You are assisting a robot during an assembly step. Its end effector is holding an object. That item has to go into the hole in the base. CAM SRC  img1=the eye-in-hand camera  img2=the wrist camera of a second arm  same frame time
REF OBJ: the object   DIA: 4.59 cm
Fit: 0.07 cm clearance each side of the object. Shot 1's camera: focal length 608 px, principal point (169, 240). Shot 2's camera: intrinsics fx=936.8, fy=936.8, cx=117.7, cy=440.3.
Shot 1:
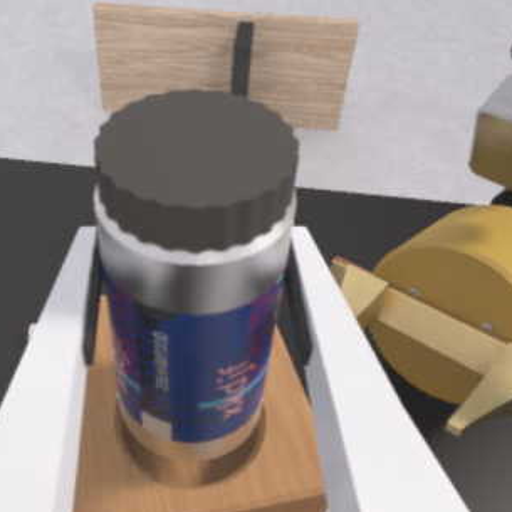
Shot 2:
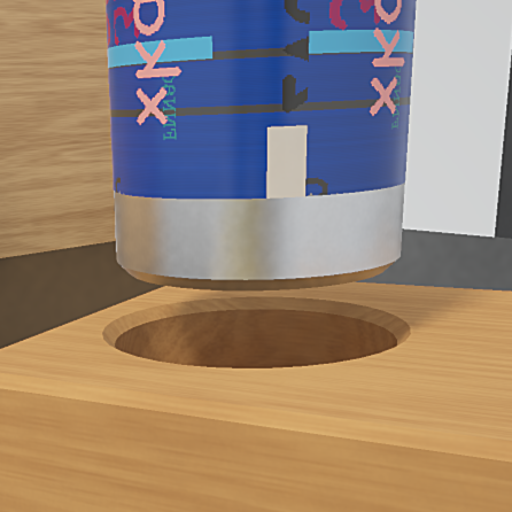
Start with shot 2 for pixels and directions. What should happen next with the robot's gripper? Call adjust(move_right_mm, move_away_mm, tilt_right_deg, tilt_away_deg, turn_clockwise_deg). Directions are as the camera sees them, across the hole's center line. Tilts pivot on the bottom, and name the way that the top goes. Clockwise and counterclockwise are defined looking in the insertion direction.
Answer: adjust(-0.4, 0.2, 0, 0, 0)
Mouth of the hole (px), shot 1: (189, 415)
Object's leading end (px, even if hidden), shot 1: (190, 397)
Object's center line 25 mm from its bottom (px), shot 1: (191, 351)
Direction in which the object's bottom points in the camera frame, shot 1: [0.01, 0.72, 0.69]
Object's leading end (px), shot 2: (255, 266)
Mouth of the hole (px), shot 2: (253, 327)
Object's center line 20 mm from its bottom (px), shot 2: (256, 139)
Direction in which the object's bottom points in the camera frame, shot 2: [0.04, 0.94, 0.34]
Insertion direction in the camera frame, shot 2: [0.04, 0.94, 0.34]
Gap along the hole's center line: 10.4 mm
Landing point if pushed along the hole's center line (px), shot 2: (255, 327)
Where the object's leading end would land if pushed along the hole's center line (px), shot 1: (189, 414)
